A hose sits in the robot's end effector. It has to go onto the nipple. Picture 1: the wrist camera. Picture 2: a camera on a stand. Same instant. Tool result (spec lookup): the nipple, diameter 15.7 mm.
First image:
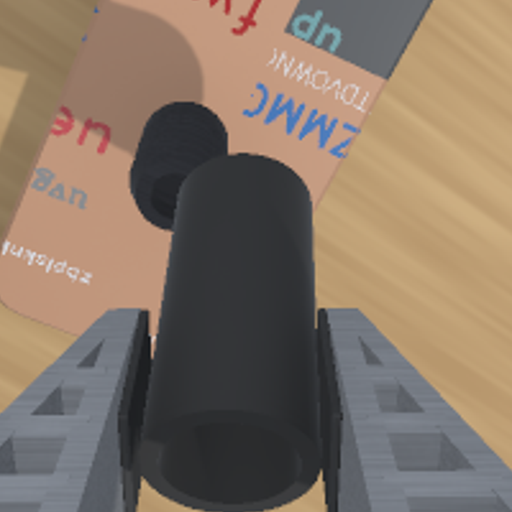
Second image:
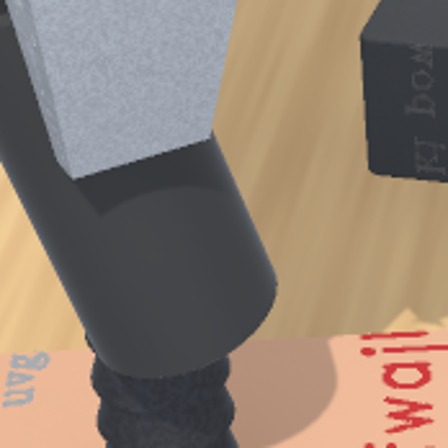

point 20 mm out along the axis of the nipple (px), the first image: [163, 257]
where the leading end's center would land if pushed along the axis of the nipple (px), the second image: [188, 334]
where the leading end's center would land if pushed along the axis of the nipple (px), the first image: [244, 197]
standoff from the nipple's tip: 2.9 mm
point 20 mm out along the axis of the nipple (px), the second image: [132, 126]
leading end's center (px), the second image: [185, 311]

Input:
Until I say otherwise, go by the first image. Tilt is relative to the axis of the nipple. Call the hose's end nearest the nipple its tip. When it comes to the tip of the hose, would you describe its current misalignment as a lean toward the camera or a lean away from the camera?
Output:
Toward

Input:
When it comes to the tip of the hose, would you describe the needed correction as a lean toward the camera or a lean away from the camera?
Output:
Away
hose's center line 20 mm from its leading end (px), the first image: [239, 301]
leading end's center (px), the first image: [244, 205]
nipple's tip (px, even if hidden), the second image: [150, 283]
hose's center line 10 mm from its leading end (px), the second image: [152, 240]
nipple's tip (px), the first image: [174, 196]
